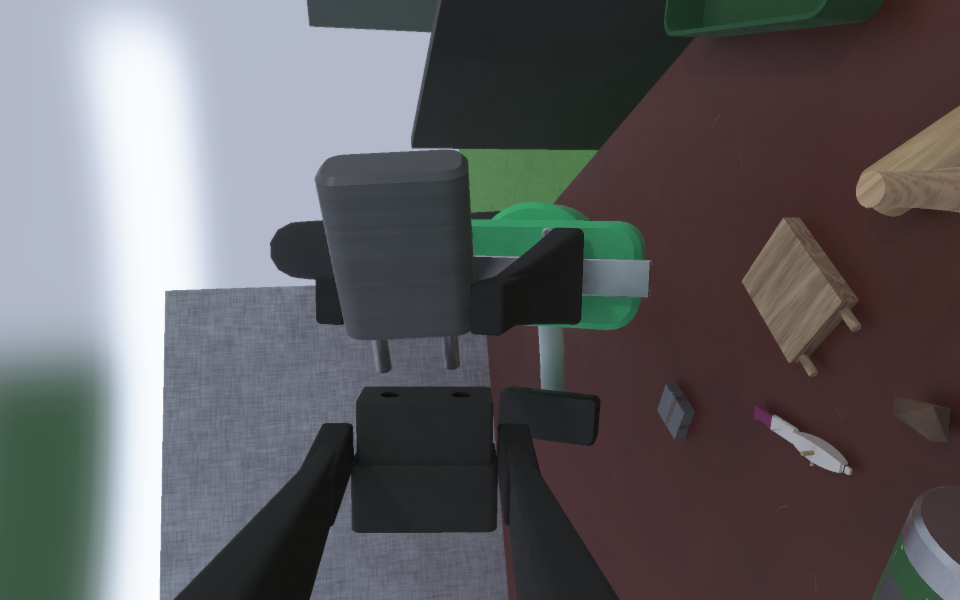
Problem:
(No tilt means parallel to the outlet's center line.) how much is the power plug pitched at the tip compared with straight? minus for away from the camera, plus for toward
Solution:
-27°

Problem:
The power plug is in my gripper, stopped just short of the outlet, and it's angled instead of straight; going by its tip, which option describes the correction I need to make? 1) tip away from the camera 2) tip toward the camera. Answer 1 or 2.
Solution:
2

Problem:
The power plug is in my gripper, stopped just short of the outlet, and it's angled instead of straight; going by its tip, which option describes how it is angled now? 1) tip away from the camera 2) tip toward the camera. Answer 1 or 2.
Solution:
1

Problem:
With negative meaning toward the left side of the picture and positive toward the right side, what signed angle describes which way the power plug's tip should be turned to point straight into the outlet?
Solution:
-5°

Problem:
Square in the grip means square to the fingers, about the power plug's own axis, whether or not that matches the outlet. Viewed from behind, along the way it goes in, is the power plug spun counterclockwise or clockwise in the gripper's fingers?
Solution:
counterclockwise

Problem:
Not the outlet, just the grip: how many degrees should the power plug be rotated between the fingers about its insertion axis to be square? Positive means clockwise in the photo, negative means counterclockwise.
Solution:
17°

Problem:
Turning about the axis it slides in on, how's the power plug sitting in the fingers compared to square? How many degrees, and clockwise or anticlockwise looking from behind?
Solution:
17 degrees anticlockwise

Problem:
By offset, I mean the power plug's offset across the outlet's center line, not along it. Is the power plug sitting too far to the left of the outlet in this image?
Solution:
Yes

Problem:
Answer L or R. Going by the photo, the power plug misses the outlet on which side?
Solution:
L

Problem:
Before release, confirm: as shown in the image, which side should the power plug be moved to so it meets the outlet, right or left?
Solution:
Right

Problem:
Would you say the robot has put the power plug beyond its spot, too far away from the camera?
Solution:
Yes

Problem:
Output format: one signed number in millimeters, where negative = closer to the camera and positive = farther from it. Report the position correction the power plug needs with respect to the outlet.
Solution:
-6.7

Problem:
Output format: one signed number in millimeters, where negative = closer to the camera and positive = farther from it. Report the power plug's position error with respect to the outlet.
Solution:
6.7
